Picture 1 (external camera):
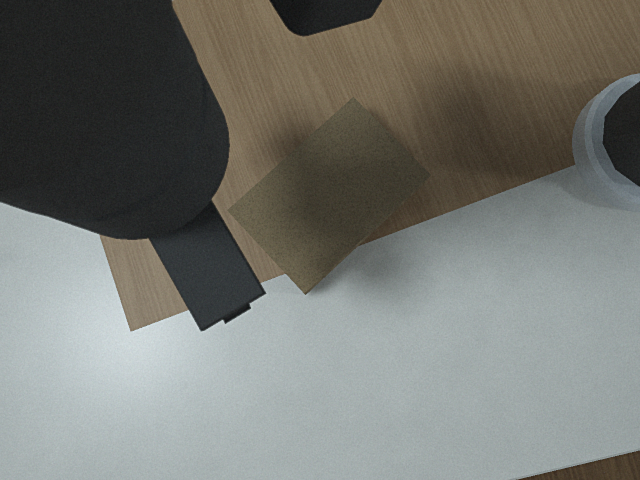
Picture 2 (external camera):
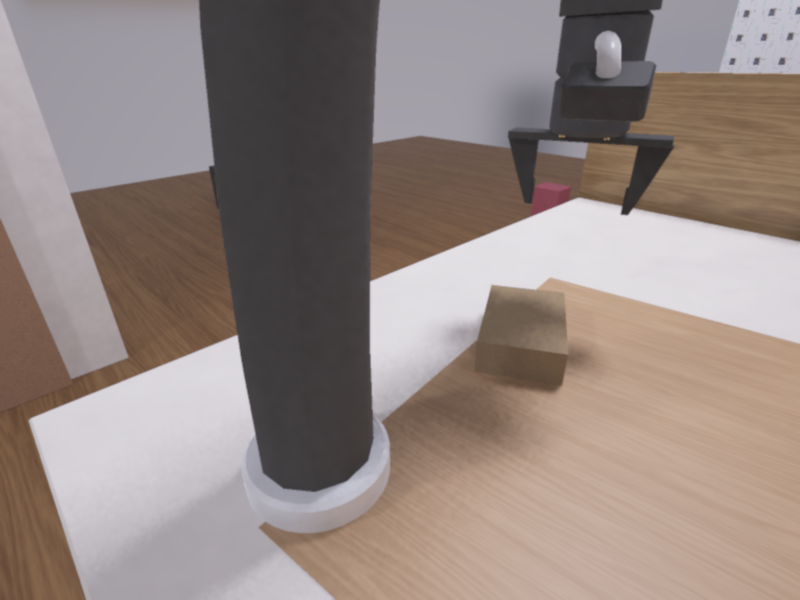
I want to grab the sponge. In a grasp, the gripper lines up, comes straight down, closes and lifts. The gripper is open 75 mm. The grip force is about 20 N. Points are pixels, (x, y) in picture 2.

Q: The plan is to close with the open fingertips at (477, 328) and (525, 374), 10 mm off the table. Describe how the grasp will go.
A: It slips out as the fingers close.
